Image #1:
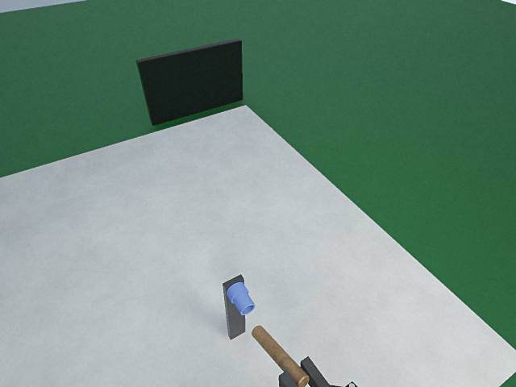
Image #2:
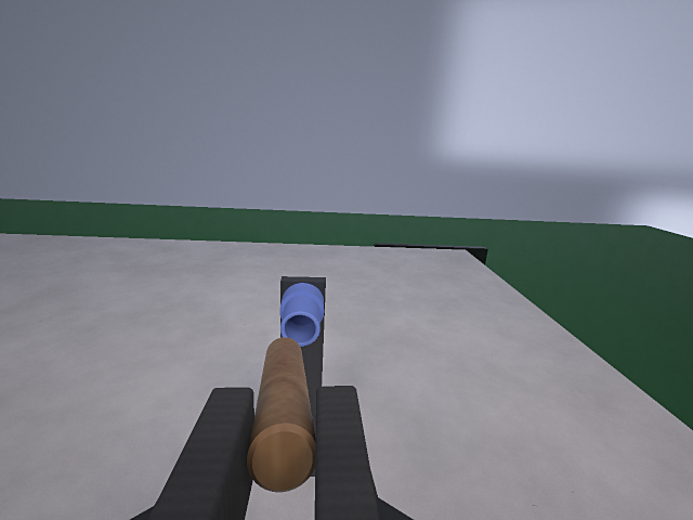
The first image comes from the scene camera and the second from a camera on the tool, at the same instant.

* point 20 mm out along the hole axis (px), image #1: [258, 325]
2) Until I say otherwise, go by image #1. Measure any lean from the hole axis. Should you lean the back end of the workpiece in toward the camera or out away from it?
away
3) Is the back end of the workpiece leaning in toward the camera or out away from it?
toward
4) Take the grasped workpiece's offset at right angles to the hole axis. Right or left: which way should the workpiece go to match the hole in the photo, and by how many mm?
Right, 4 mm
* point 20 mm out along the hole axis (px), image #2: [297, 355]
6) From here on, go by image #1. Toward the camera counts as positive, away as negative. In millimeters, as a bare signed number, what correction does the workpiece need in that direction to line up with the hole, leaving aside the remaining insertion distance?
-5
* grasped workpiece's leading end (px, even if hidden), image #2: [284, 353]
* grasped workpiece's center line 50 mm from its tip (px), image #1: [289, 366]
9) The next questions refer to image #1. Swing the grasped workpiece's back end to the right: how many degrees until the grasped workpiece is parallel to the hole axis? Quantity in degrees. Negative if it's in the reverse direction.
-9
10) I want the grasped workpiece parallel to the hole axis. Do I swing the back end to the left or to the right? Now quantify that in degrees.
left, 9°
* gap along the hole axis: 24 mm
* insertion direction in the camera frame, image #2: [-0.07, -0.32, 0.94]
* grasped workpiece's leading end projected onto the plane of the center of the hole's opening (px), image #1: [244, 310]
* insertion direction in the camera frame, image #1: [-0.51, -0.61, 0.61]
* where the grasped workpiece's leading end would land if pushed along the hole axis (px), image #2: [289, 322]
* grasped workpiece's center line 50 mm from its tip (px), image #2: [283, 413]
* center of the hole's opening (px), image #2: [300, 329]
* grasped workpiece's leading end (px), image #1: [256, 330]
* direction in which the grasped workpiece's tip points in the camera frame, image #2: [-0.17, -0.03, 0.99]
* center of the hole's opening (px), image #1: [248, 309]
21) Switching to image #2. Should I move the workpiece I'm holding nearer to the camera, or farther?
I should move it farther.
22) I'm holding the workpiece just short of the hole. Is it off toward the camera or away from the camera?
It's off toward the camera.
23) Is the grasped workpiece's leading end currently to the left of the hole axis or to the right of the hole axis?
left
